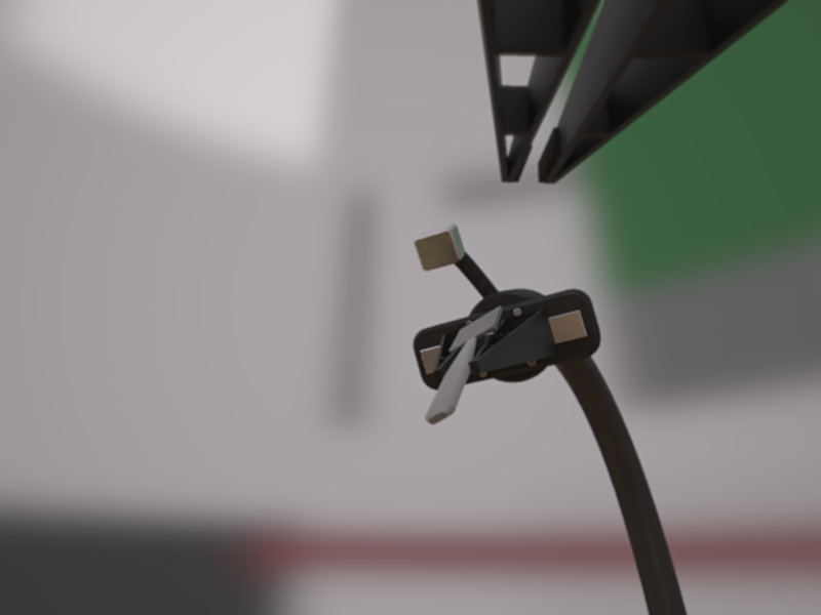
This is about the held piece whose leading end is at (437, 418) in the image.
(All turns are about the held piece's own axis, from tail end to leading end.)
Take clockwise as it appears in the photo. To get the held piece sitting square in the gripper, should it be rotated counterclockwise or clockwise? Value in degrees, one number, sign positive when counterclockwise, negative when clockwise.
-16
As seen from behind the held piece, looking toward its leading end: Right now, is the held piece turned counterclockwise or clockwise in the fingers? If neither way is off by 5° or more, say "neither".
Clockwise
